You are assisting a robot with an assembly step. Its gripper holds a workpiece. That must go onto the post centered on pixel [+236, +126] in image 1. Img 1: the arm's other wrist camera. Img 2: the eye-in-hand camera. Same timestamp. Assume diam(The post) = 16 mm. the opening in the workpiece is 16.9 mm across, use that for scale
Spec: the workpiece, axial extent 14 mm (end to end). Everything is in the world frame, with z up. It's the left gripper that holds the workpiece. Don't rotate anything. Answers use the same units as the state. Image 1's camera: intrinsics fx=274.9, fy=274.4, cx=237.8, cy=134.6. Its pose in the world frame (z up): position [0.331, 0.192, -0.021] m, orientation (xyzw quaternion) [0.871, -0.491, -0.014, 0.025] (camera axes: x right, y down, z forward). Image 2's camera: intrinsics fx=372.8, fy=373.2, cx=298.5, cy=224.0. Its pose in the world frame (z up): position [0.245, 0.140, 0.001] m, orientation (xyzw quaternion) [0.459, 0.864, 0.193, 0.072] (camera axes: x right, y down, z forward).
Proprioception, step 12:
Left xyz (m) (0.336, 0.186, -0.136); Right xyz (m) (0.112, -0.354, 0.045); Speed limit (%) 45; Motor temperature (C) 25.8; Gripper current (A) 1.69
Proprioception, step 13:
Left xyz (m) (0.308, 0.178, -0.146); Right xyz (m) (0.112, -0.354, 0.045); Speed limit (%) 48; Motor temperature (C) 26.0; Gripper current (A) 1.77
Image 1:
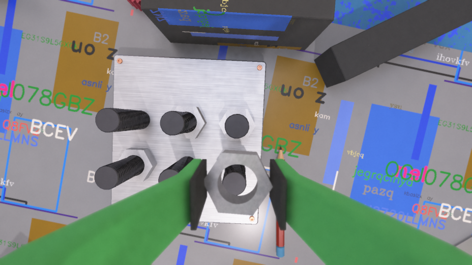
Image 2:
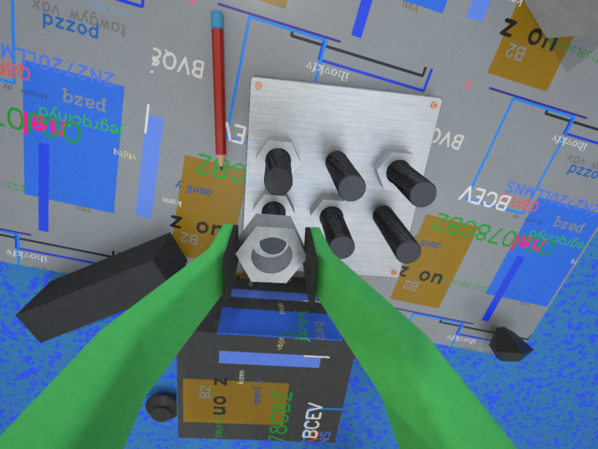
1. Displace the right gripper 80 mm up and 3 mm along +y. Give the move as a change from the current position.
(0.000, 0.003, 0.080)
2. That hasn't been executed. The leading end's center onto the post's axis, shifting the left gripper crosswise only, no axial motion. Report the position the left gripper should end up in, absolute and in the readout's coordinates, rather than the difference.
(0.327, 0.191, -0.146)
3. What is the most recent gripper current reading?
1.77 A
